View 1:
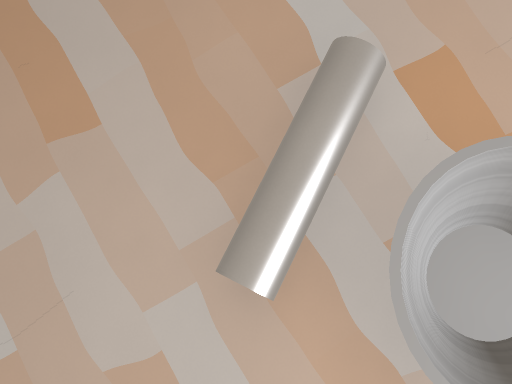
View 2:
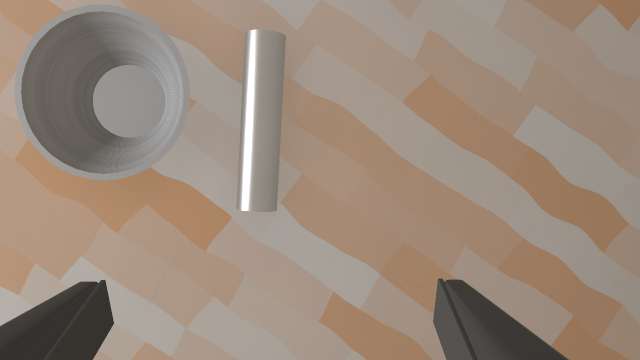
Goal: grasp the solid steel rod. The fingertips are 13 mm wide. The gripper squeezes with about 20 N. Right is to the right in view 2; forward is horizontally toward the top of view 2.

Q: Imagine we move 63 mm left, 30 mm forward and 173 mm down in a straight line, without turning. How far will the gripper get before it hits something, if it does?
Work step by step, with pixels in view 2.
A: Path of the gripper's tip: (273, 300) to (192, 167)
Height above the table: 176 mm to 3 mm
After 148 mm, a finger hits the bowl at (115, 178).
Answer: About 148 mm
